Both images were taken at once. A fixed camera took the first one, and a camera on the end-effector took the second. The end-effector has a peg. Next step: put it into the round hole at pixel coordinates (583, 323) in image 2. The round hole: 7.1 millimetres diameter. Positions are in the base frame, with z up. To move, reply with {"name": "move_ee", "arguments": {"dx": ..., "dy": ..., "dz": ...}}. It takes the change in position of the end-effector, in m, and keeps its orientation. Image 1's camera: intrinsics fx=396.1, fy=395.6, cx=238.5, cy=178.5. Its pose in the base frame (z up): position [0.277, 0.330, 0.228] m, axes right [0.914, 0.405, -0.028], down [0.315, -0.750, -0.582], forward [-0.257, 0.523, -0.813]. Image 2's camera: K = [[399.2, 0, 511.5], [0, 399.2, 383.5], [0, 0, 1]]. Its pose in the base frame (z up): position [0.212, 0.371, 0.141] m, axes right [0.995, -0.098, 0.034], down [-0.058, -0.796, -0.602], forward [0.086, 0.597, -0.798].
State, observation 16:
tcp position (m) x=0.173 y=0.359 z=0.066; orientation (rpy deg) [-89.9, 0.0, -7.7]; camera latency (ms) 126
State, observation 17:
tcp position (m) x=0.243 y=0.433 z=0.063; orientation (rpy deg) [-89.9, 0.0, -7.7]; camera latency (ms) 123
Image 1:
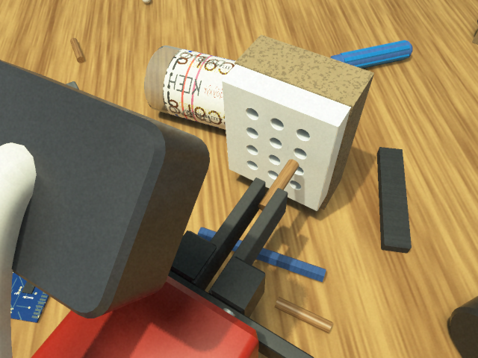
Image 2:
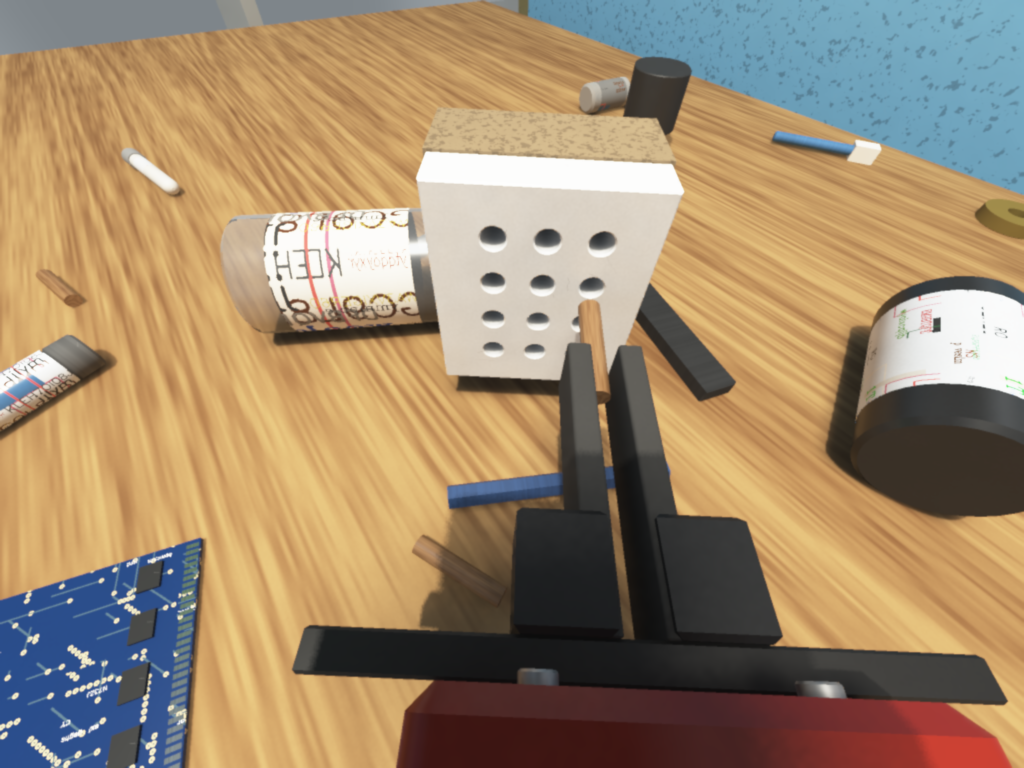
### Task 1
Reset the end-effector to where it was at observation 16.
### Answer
{"name": "move_ee", "arguments": {"dx": -0.070, "dy": -0.074, "dz": 0.003}}
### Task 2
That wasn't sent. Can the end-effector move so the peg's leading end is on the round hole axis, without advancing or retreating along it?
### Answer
{"name": "move_ee", "arguments": {"dx": 0.001, "dy": 0.000, "dz": -0.012}}
